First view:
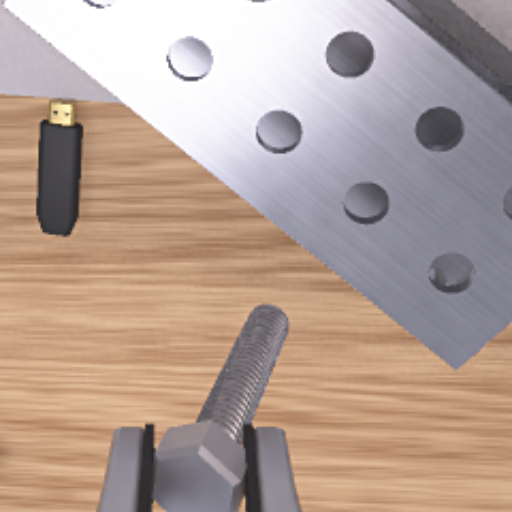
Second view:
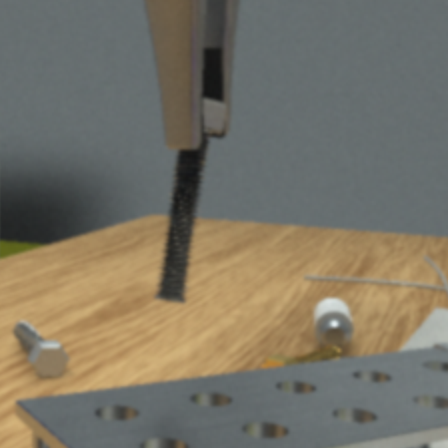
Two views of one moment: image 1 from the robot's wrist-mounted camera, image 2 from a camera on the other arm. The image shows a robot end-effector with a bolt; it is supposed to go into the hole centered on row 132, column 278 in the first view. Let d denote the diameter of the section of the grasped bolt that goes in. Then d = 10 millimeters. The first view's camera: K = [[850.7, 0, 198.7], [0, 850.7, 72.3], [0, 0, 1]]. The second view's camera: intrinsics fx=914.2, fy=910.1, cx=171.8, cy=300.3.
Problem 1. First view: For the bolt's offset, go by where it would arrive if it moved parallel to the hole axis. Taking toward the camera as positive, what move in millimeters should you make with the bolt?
39.9 mm
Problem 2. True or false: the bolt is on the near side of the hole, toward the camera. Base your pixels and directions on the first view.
False
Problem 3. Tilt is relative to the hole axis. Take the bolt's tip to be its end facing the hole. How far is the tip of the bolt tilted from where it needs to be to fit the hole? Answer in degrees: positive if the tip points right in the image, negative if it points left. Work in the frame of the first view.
+10°
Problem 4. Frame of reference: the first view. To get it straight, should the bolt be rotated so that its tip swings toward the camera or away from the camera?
Toward the camera
